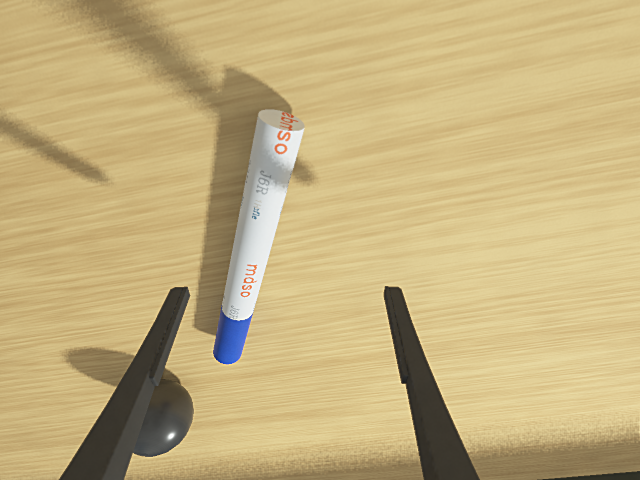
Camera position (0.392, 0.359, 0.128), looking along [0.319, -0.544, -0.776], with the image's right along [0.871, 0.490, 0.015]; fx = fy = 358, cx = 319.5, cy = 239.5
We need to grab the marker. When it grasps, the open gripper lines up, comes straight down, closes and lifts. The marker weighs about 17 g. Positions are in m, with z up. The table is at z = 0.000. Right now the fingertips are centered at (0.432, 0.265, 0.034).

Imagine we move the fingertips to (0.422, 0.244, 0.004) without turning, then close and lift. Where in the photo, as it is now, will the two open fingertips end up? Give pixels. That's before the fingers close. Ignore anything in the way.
(173, 263) and (331, 263)

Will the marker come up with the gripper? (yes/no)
yes
